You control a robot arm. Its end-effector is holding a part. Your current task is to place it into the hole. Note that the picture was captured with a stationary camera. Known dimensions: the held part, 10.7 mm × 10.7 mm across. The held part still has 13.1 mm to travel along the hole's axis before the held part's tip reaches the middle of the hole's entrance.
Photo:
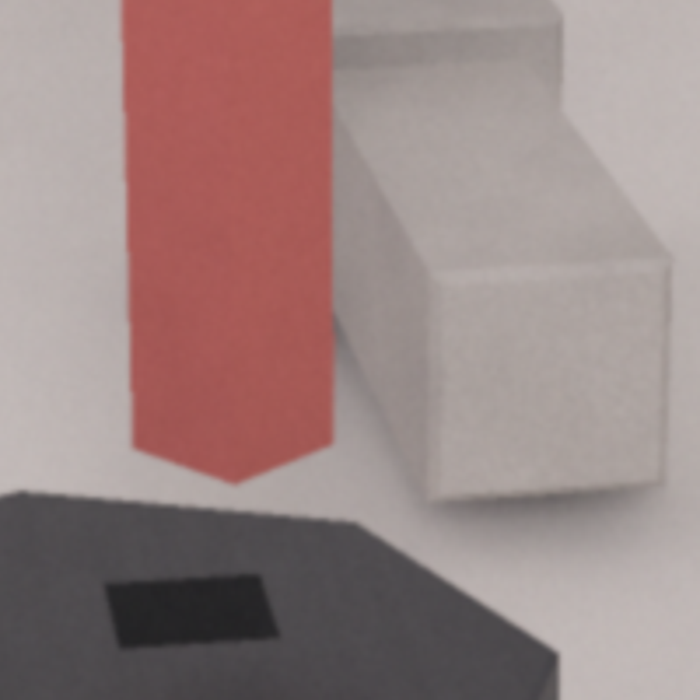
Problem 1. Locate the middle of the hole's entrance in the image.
(191, 610)
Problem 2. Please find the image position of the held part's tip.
(232, 447)
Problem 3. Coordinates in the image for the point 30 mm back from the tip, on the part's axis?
(227, 60)
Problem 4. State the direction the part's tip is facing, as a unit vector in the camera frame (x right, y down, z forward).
[0.01, 0.93, 0.37]
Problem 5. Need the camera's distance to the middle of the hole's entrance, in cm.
29.8 cm
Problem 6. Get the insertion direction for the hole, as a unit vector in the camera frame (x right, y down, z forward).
[0.01, 0.93, 0.37]
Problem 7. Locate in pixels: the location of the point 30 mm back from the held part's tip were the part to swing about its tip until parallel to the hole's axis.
(227, 60)
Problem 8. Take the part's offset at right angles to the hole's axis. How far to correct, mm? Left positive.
3.4 mm
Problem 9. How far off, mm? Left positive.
-3.4 mm
